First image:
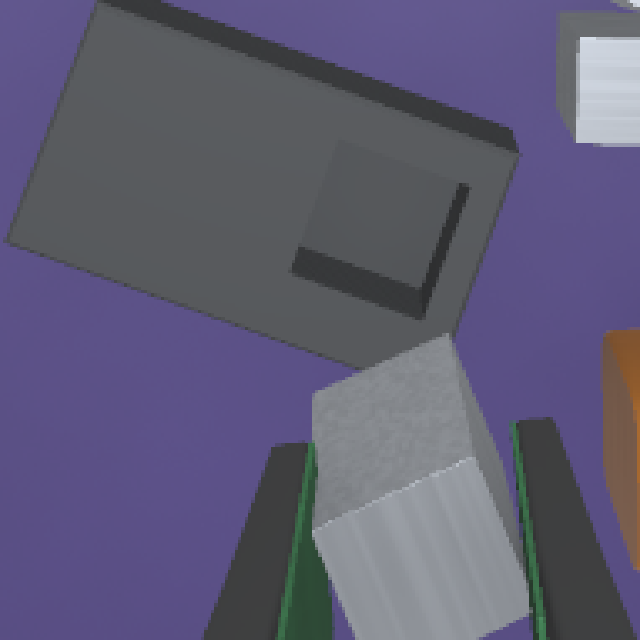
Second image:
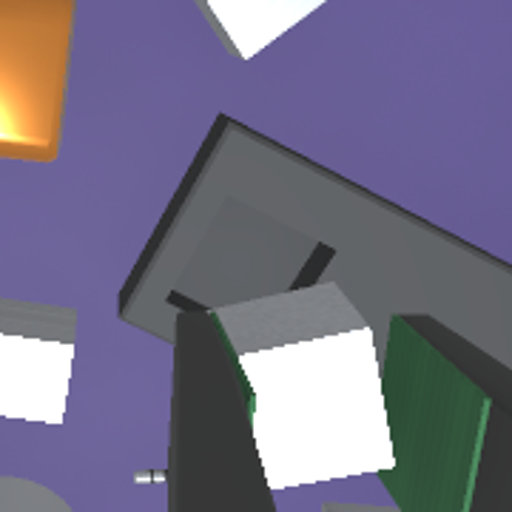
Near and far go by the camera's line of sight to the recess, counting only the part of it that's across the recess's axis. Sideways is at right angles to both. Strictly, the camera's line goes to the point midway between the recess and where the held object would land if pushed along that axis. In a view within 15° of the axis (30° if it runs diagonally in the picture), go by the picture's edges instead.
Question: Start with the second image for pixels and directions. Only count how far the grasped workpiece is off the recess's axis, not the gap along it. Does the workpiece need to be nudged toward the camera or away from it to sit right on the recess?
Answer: Away from it

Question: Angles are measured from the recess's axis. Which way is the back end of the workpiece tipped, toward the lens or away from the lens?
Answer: Toward the lens

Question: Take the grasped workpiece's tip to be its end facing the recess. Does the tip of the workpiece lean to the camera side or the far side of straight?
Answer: It leans to the far side, by 5°.

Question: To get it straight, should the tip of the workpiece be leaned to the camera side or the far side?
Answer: Lean it 5° to the camera side.

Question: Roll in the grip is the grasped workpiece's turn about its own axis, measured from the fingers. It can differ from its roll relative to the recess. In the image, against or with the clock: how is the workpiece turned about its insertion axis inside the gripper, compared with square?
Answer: against the clock

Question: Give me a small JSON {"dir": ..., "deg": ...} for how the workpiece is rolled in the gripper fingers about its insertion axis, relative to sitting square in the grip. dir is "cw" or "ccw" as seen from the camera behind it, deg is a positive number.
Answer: {"dir": "ccw", "deg": 16}

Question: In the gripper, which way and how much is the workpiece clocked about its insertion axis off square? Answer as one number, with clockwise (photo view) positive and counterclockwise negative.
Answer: -16°

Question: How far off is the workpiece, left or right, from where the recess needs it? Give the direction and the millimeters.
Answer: 1 mm left
